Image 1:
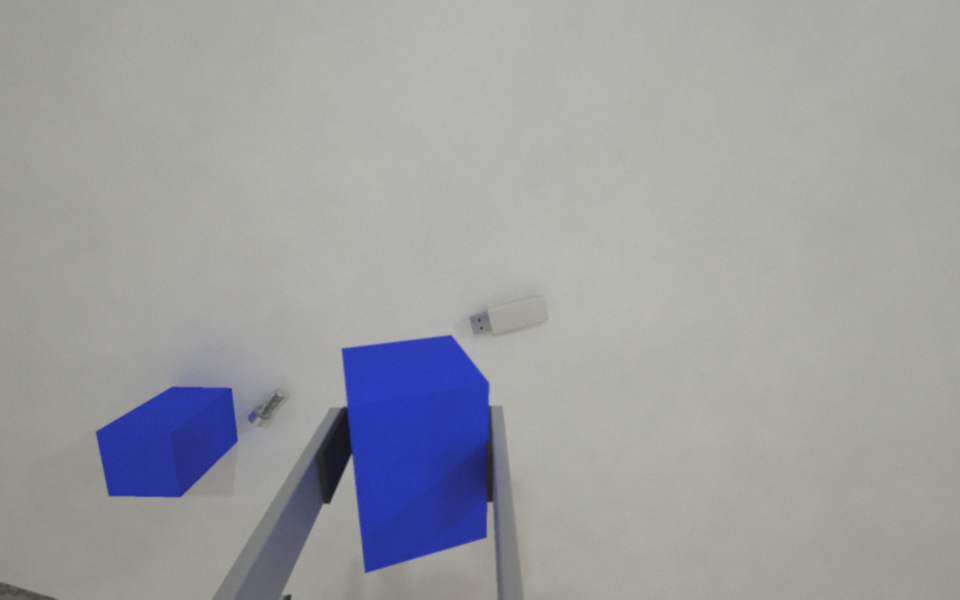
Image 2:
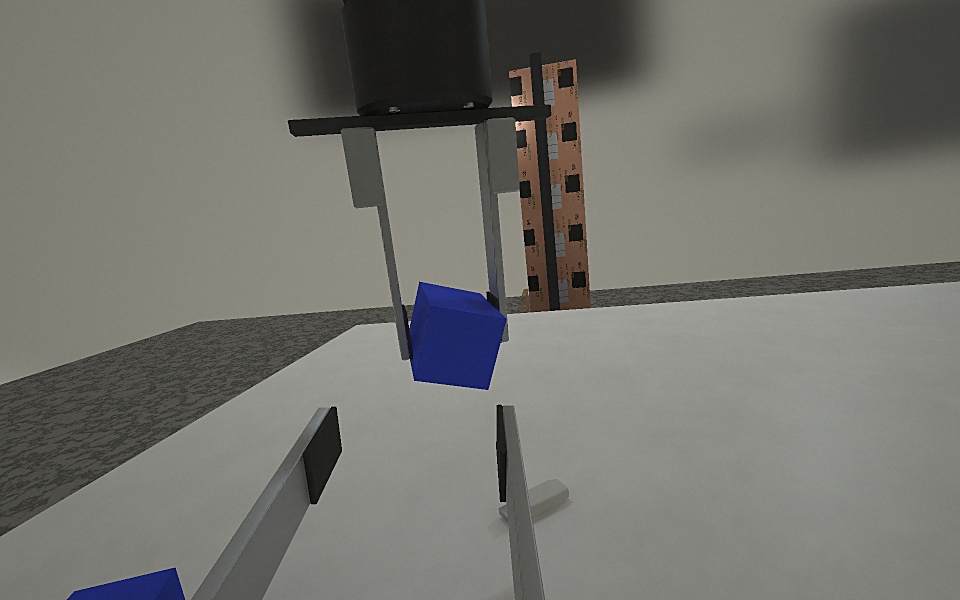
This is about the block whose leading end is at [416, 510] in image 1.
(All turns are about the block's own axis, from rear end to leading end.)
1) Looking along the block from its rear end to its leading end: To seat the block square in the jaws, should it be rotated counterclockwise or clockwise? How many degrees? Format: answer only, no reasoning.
19 deg clockwise

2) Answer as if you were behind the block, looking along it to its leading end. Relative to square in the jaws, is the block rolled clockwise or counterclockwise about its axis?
counterclockwise

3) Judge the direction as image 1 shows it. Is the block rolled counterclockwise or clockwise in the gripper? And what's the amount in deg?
19 deg counterclockwise

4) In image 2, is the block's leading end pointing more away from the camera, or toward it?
toward

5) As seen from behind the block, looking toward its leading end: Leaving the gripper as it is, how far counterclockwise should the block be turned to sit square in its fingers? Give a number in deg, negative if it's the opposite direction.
-19
